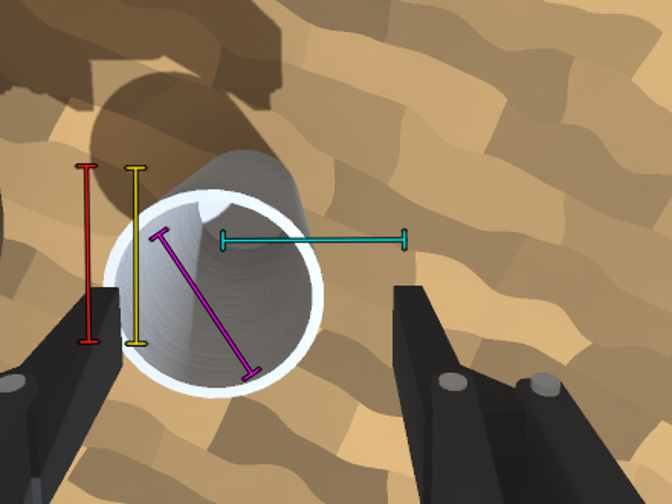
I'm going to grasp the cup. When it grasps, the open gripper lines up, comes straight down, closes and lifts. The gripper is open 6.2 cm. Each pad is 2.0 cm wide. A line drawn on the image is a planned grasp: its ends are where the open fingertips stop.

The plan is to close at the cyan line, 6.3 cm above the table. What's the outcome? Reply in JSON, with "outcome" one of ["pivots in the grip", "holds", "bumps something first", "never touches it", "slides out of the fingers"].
{"outcome": "holds"}
